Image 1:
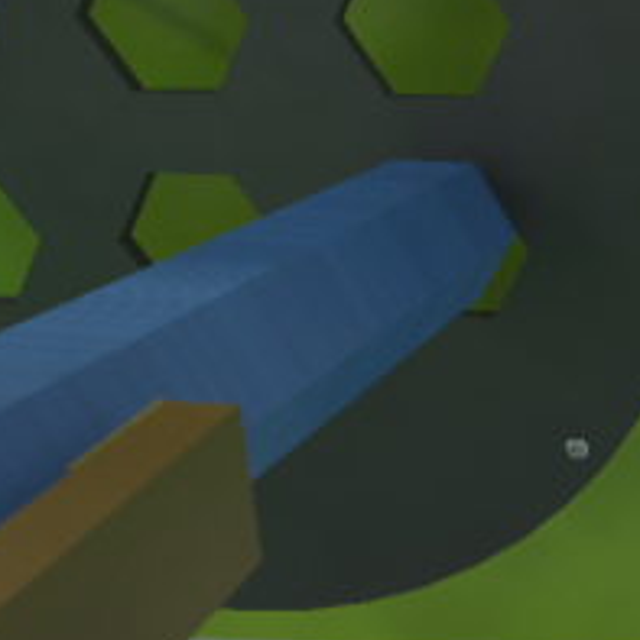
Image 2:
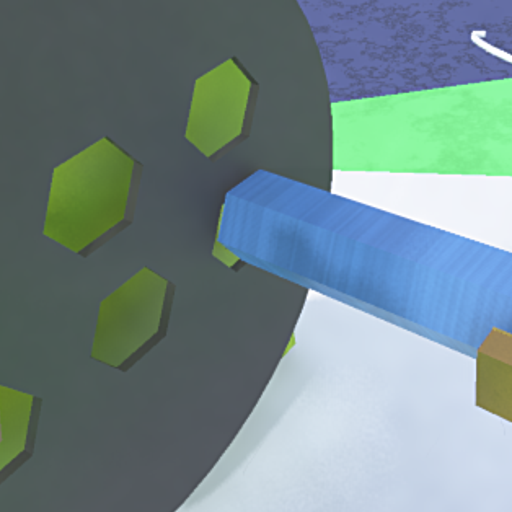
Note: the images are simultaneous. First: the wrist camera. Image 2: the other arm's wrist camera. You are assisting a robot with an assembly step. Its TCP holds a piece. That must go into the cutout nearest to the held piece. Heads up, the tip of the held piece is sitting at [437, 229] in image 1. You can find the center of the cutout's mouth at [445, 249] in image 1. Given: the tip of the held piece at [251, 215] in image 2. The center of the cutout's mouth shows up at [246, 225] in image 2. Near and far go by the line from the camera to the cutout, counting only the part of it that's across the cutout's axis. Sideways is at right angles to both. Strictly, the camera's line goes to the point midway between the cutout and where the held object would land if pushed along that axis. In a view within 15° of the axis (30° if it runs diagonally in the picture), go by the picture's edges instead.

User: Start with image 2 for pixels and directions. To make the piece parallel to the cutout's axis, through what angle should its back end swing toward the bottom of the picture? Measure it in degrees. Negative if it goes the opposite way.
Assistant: 1
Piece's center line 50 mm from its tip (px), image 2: [361, 256]
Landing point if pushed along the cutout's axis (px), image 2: [244, 212]
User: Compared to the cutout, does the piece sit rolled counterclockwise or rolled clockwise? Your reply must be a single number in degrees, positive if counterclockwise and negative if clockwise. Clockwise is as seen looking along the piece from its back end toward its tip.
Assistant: -1
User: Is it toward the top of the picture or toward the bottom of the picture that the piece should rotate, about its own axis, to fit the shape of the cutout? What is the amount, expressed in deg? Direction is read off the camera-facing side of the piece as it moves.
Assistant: Down, 1°
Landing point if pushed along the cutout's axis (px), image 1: [443, 224]
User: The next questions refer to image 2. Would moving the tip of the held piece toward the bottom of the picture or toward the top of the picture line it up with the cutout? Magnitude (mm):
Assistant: Down, 4.1 mm
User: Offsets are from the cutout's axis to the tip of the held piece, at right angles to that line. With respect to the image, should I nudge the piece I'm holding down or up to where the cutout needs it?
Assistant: down
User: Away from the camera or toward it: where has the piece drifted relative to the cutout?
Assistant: Toward it
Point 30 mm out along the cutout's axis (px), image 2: [310, 252]
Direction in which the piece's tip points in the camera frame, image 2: [-0.80, -0.23, 0.55]
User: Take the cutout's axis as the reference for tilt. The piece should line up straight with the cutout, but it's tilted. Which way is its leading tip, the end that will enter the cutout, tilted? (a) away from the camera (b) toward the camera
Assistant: a
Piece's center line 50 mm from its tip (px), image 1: [305, 309]
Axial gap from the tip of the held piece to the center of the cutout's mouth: 3.2 mm
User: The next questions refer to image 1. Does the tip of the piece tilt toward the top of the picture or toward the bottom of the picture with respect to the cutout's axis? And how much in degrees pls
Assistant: Down, 4°
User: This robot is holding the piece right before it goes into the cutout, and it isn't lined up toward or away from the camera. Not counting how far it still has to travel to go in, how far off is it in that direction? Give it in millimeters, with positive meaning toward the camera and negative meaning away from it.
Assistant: +4.1 mm
